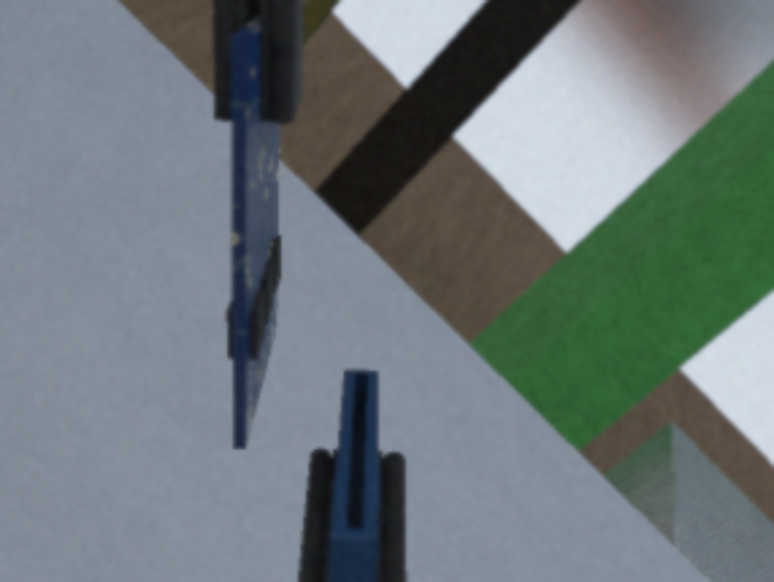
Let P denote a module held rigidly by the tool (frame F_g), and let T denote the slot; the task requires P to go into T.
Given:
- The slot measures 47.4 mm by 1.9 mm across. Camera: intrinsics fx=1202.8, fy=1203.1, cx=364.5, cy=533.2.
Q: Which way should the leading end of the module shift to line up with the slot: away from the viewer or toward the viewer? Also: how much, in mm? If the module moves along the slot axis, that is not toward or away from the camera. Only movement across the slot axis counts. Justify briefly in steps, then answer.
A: Leading end at (257, 382), slot at (358, 440)
Gap along the axis ≈ 1.5 mm
Pushed straight in, it lands at (257, 392)
Its miss has a component of 44.6 px away from the viewer
Scale that way ≈ 2.99 px/mm
Offset = 44.6 / 2.99 = 14.9 mm
=> 14.9 mm toward
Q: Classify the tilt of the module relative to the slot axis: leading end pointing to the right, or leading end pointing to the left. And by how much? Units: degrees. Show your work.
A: Leading end at (257, 382)
30 mm back along its center line: (259, 152)
If it were straight, that would be at (257, 153)
The difference has a component of 1.1 px to the right
At about 8.11 px/mm, that's 1.1 / 8.11 = 0.1 mm
Its tail end leans asin(0.1 / 30) = 0° that way
=> 0°
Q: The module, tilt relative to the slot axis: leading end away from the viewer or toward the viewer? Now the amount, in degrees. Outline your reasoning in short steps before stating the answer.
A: If it were straight, the module would be seen about 69° from end-on
It's seen about 70° from end-on
Its tail end leans 70 - 69 = 1° away from the viewer, so its leading end points toward the viewer
=> 1° toward
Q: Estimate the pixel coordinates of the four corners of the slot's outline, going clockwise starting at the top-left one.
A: (354, 372), (368, 373), (363, 528), (345, 528)
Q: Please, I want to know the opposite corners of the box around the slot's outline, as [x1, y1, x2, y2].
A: [345, 372, 368, 528]
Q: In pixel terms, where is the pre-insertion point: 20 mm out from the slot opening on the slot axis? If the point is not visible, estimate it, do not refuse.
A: (365, 284)
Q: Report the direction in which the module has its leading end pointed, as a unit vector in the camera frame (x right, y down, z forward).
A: [-0.05, 0.89, 0.45]
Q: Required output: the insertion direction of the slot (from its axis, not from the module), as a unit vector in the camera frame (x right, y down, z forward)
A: [-0.04, 0.88, 0.47]
